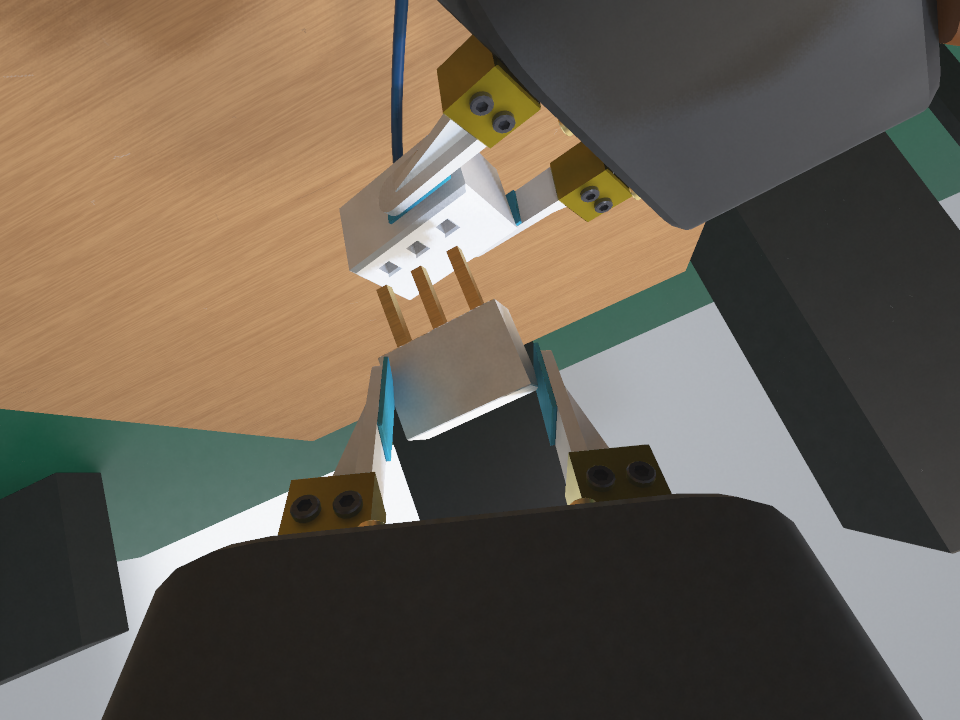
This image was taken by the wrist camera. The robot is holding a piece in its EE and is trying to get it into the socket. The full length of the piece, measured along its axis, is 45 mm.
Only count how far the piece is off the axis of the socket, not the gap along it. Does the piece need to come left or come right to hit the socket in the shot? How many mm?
Right, 1 mm

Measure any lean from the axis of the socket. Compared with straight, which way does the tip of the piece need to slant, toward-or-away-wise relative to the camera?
Away from the camera

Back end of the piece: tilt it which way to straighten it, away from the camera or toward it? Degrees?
Toward the camera, 11.9°

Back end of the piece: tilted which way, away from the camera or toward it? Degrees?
Away from the camera, 11.9°

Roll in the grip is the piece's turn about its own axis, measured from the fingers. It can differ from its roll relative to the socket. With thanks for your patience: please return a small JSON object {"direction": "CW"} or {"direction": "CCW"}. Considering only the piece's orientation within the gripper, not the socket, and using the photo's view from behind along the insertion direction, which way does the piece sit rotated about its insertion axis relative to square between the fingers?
{"direction": "CCW"}

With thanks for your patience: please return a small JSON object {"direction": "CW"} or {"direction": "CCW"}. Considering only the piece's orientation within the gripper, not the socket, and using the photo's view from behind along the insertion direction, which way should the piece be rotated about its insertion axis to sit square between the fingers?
{"direction": "CW"}

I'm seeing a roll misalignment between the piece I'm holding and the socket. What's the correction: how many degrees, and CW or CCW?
11.7° CCW

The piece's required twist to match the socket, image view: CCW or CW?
CCW

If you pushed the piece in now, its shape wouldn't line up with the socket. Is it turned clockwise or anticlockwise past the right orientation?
It's turned clockwise past it.

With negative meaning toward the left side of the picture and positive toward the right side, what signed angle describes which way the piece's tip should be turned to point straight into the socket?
+7.7°

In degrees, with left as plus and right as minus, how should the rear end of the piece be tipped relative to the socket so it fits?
+7.7°

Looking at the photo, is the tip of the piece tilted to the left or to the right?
To the left.

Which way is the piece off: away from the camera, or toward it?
toward

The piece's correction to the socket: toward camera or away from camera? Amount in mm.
Away from camera, 4 mm.

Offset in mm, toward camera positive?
4 mm
